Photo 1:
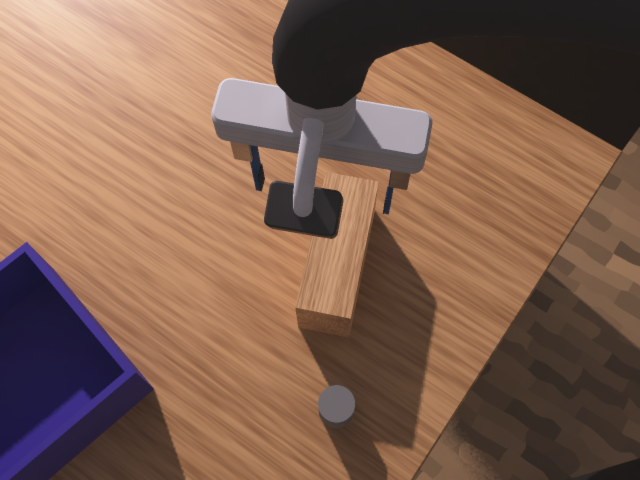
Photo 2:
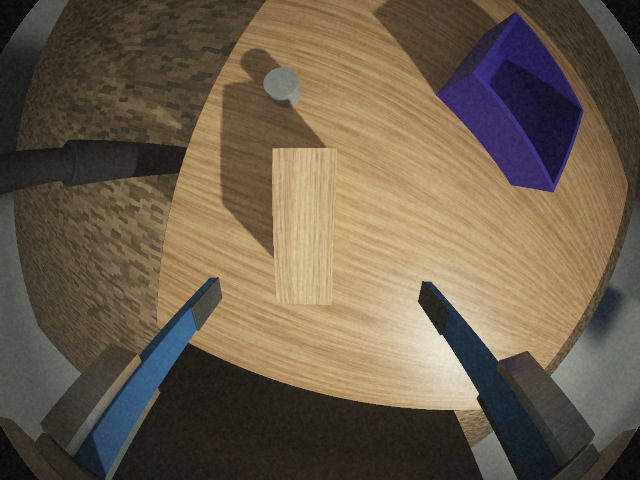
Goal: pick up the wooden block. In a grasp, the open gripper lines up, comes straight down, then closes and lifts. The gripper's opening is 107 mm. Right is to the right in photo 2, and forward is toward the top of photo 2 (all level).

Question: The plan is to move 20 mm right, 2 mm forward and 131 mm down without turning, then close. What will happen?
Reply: A finger hits the wooden block on the way in.

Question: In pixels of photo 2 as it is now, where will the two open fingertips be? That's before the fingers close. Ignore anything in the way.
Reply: [289, 227] and [390, 229]

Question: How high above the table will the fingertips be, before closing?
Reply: 32 mm

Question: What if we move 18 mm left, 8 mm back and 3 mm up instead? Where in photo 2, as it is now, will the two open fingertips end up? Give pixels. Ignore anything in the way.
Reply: [193, 301] and [387, 309]

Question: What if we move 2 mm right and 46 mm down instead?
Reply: [248, 257] and [398, 260]

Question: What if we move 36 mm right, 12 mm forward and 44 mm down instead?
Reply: [294, 242] and [442, 244]

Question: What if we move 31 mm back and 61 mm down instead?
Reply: [255, 286] and [385, 289]

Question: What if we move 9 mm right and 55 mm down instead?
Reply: [260, 253] and [402, 255]

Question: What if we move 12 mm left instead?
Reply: [201, 286] and [398, 292]

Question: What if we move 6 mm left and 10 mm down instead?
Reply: [219, 279] and [404, 283]

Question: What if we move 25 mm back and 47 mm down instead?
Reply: [250, 288] and [391, 290]
